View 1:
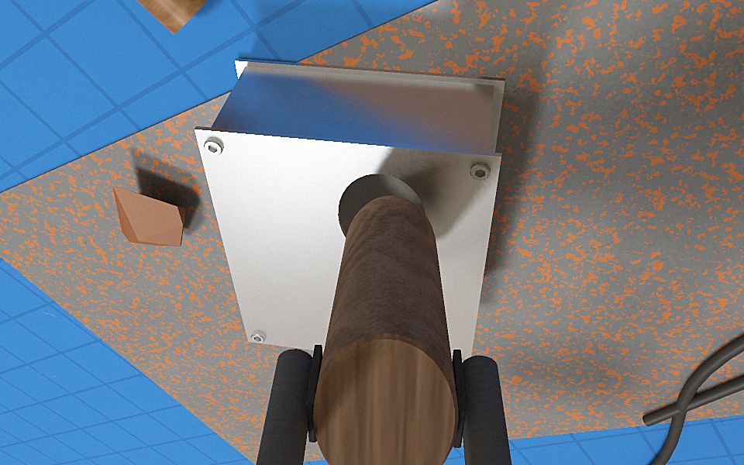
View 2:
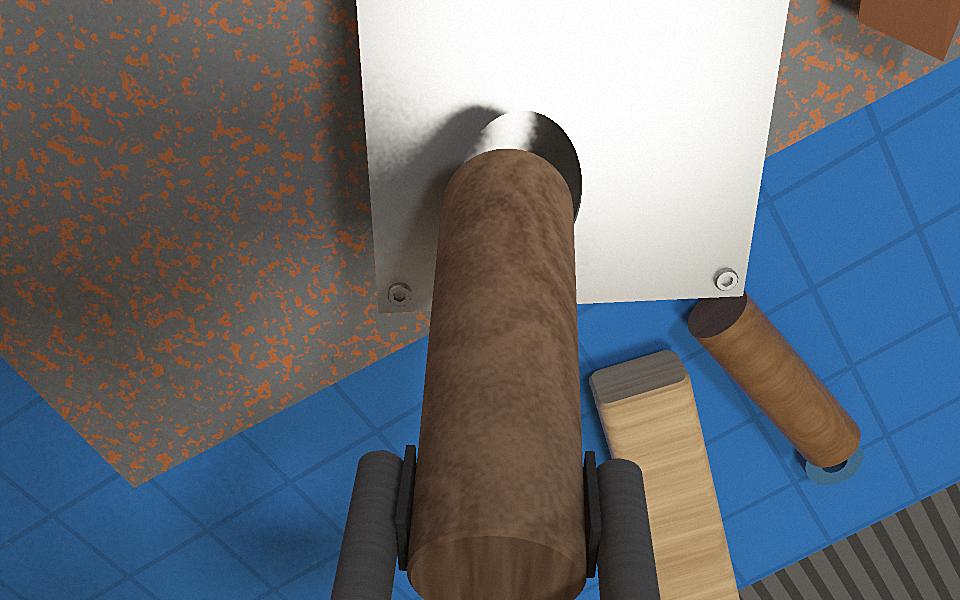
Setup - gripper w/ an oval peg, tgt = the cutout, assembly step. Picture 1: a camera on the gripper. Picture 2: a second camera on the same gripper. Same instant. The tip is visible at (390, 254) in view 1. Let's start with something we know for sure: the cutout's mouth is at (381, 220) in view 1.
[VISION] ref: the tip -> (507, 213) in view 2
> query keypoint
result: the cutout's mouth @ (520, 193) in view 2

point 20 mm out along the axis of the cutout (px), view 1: (371, 265)
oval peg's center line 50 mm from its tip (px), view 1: (387, 336)
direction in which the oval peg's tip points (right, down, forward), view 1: [0.04, -0.37, 0.93]
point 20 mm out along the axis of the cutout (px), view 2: (532, 227)
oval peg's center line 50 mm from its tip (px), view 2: (501, 409)
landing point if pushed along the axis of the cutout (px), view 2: (500, 190)
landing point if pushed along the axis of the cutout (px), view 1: (396, 223)
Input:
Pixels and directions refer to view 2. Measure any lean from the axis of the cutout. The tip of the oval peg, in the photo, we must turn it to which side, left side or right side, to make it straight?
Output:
left
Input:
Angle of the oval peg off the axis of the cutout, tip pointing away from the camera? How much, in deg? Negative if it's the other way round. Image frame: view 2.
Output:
-20
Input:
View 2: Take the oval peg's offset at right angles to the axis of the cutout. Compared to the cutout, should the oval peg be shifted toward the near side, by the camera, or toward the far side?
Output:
Toward the far side, 2.2 mm.
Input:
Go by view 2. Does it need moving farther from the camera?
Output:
Yes.
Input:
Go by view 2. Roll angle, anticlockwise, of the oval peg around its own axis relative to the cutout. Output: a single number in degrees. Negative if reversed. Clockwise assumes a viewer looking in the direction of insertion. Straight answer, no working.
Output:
0
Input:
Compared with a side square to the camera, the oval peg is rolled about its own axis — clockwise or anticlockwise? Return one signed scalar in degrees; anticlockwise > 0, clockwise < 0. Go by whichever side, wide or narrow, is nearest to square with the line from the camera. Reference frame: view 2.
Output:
0
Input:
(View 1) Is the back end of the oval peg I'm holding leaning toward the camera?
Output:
Yes.
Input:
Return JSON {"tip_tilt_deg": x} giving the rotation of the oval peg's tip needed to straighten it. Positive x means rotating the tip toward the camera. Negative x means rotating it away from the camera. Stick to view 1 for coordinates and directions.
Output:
{"tip_tilt_deg": 24}
